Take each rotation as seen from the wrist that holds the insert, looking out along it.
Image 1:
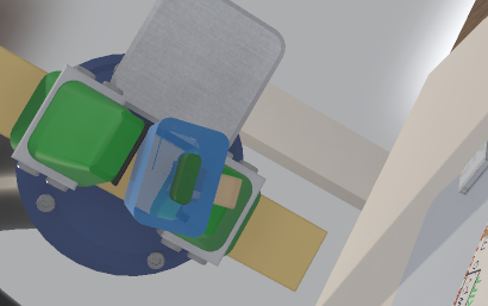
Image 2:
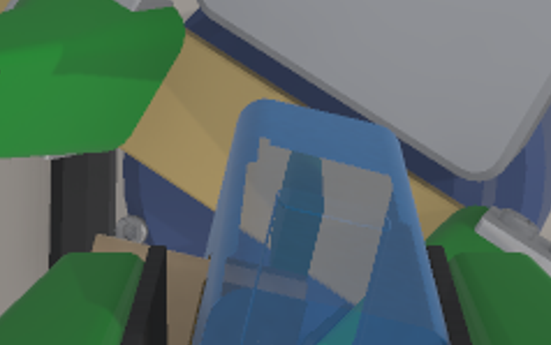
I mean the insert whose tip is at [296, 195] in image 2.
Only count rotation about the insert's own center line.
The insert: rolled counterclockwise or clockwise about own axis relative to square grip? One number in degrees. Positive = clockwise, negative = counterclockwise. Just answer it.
14
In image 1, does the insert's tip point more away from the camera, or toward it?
toward
